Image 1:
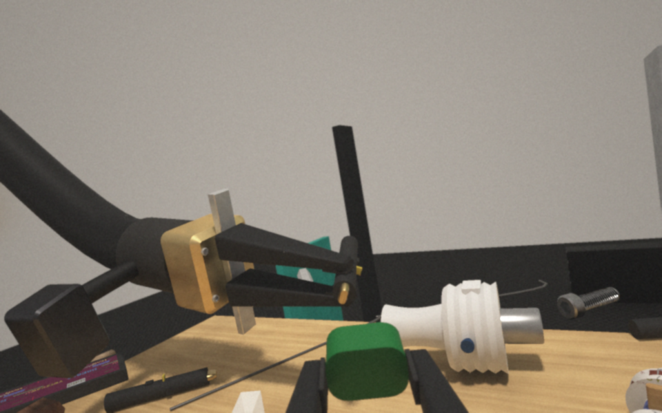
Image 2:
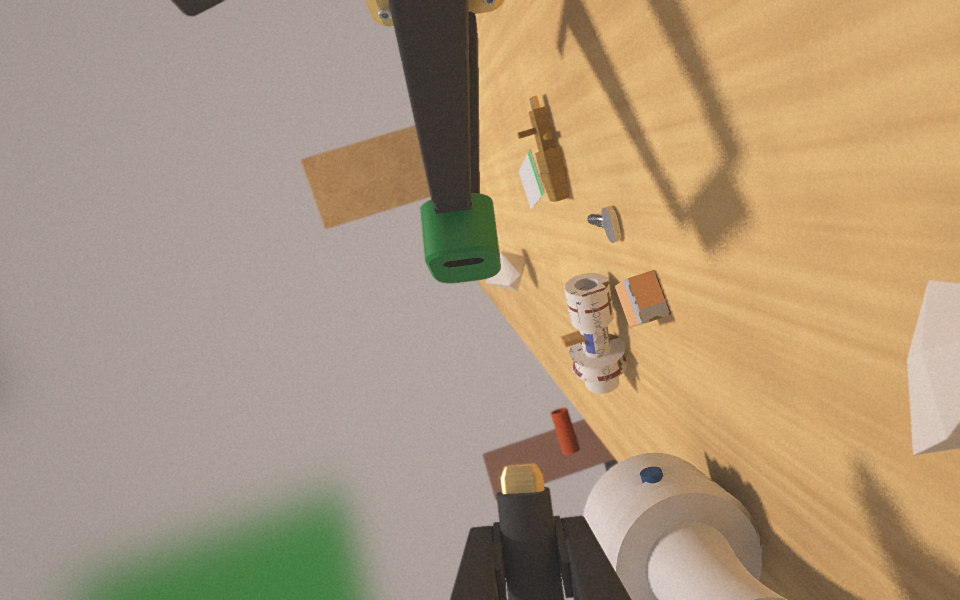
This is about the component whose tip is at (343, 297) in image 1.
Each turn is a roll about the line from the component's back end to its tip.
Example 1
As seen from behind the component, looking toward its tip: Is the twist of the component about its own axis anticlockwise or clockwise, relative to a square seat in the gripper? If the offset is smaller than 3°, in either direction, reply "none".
anticlockwise
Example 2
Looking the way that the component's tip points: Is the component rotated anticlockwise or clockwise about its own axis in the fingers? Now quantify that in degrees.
anticlockwise, 20°
